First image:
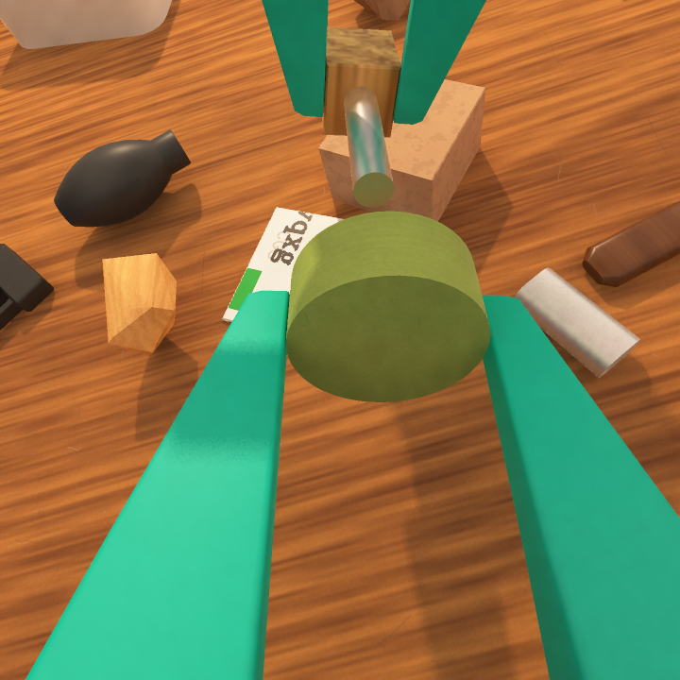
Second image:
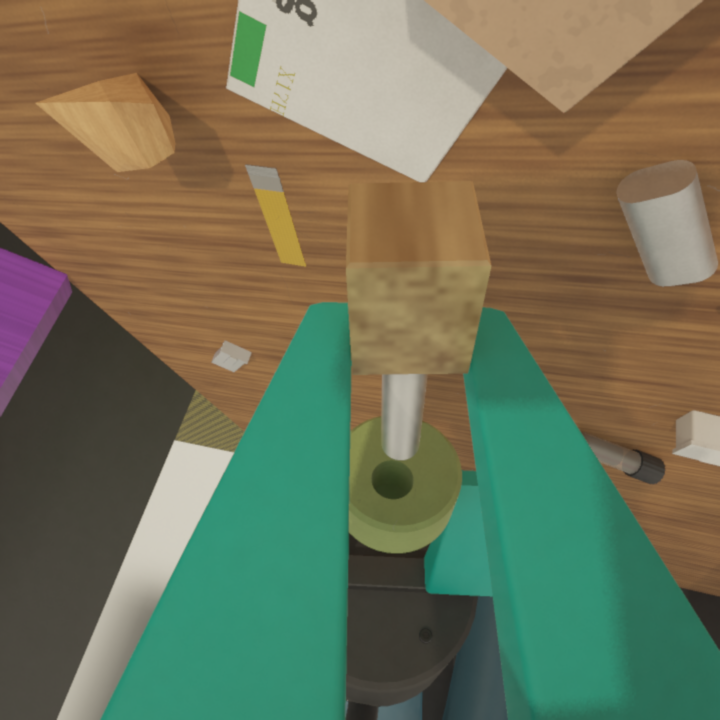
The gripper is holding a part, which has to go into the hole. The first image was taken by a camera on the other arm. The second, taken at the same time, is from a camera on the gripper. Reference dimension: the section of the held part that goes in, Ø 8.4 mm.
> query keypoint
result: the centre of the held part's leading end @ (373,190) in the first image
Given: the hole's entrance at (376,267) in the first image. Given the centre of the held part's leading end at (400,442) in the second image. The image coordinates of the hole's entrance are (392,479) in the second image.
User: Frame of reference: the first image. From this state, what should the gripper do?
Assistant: Tilt the part's rear end 2 deg right, pivoting on its tip. Move the part 1 mm farther from the camera. Then guide it straight in.
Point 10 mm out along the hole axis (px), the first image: (373,231)
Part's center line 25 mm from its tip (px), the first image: (364,128)
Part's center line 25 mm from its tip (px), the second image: (404,375)
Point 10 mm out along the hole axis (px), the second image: (395,460)
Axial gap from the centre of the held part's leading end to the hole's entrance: 21 mm
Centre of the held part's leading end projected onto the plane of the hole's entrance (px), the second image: (394,484)
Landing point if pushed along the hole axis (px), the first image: (379,261)
